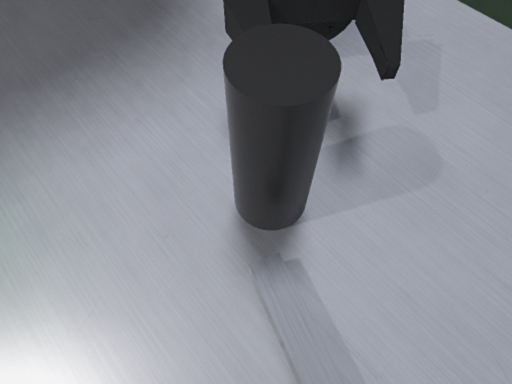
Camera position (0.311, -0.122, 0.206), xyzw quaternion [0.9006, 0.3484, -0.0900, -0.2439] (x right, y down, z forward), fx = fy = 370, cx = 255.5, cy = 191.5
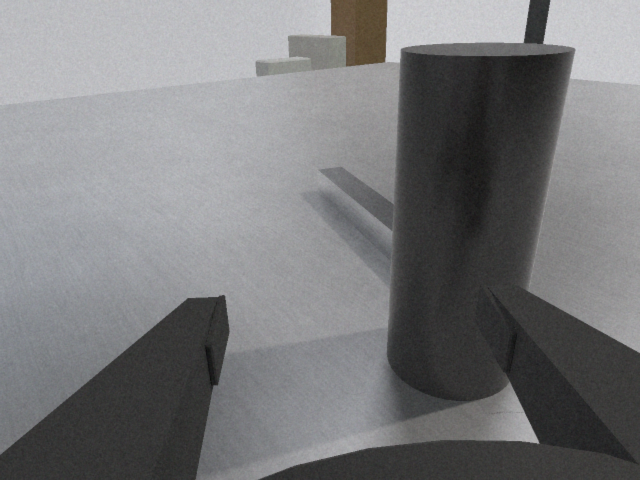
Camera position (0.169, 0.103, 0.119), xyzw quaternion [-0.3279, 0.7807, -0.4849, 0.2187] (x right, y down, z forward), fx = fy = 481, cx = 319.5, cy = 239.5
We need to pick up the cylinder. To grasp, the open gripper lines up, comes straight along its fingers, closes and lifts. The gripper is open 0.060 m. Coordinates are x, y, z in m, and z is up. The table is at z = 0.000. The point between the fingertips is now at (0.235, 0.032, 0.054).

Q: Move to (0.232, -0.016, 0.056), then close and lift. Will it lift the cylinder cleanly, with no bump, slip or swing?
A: No
